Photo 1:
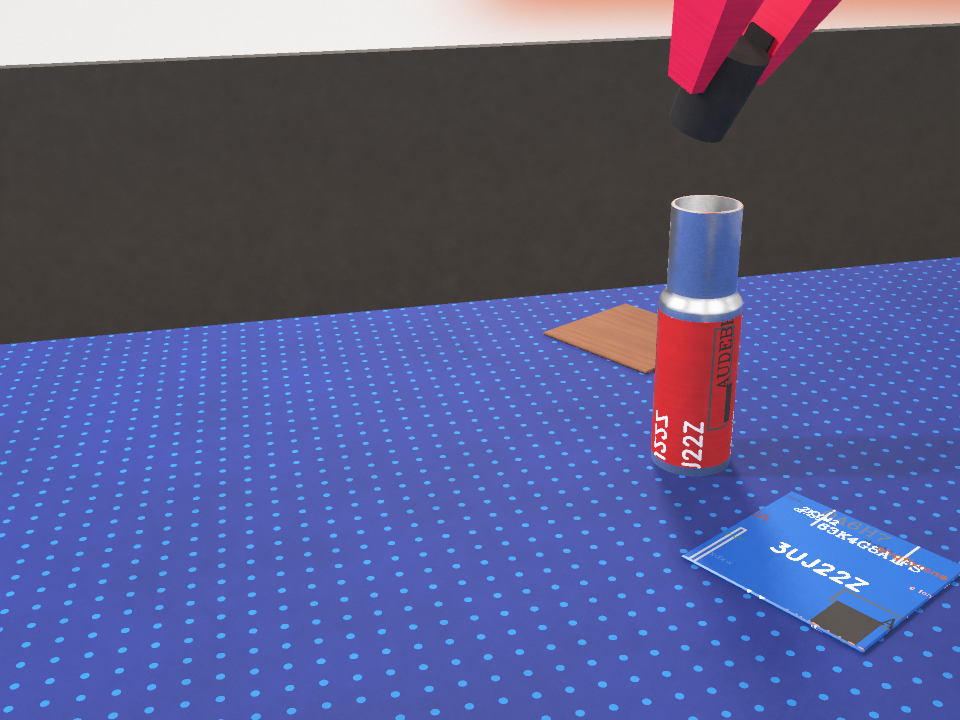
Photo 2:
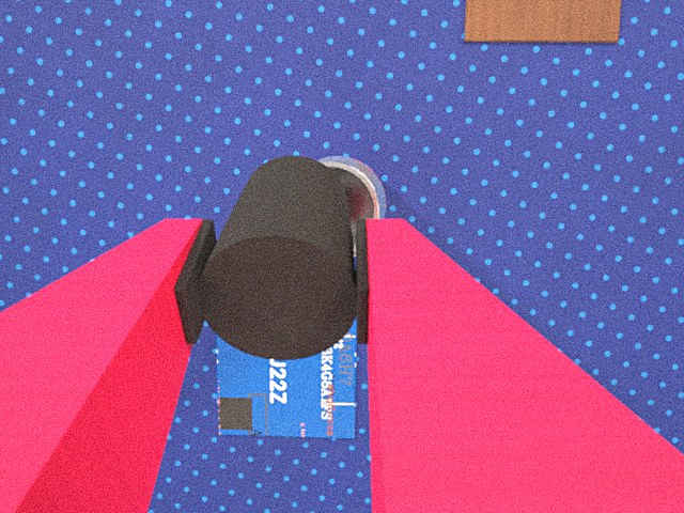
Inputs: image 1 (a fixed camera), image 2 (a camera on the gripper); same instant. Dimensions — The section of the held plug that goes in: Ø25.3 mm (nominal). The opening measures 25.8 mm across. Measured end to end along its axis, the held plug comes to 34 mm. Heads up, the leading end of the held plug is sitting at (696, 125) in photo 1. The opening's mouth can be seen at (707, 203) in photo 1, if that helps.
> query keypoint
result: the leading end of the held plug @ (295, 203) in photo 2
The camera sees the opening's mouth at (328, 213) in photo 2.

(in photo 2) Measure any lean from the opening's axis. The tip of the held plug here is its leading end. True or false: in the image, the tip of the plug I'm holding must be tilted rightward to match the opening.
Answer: True
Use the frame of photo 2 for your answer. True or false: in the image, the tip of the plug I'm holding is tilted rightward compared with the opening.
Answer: False
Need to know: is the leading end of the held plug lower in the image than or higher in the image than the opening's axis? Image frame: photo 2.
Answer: higher
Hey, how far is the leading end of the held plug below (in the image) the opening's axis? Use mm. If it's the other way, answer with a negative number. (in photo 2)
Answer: -4
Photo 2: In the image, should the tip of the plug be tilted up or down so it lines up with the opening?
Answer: down
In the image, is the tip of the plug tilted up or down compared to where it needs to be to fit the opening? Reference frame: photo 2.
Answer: up
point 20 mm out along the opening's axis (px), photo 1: (710, 153)
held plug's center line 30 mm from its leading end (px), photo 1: (730, 56)
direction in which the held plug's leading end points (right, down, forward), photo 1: [-0.30, 0.71, 0.64]
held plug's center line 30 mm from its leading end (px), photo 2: (281, 287)
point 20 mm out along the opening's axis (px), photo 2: (321, 218)
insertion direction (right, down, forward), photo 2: [0.03, -0.13, 0.99]
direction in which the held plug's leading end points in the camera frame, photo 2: [0.00, -0.56, 0.83]
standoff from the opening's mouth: 31 mm
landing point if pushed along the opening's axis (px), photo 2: (310, 197)
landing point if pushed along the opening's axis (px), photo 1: (691, 203)
